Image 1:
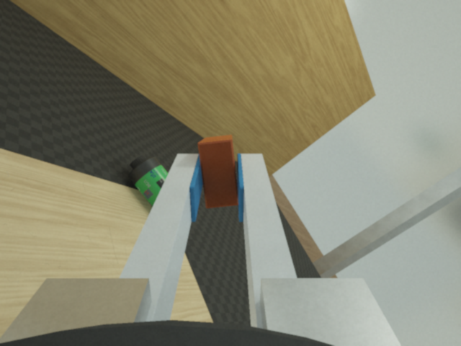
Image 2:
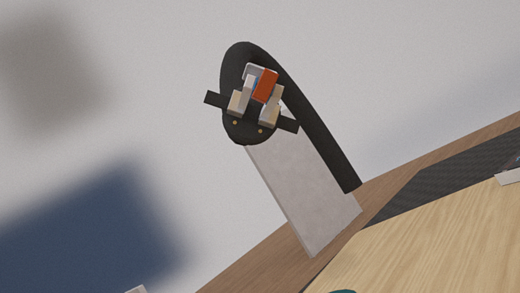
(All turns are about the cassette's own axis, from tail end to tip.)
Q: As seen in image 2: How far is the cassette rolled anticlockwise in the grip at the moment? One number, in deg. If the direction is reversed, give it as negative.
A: -6

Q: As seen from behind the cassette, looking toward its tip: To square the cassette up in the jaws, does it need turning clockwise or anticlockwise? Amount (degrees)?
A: Clockwise, 6°
